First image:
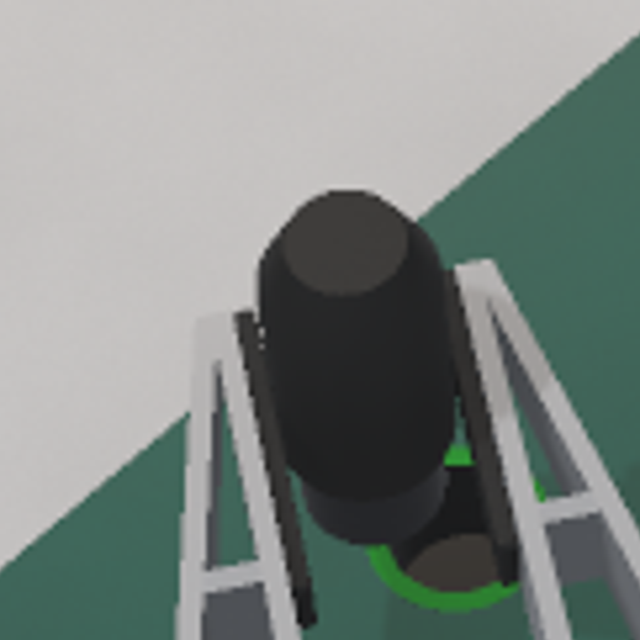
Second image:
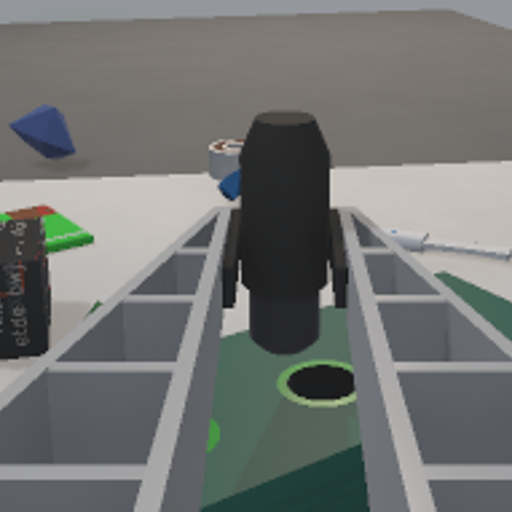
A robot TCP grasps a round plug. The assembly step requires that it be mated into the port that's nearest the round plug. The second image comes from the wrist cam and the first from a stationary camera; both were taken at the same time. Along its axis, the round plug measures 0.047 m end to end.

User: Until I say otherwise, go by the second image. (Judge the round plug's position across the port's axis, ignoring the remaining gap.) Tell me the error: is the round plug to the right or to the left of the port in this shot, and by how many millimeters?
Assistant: To the left, 7.5 millimeters
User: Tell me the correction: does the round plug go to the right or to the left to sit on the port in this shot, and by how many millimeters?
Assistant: To the right, 7.5 millimeters
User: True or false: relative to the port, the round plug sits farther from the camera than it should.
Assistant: True
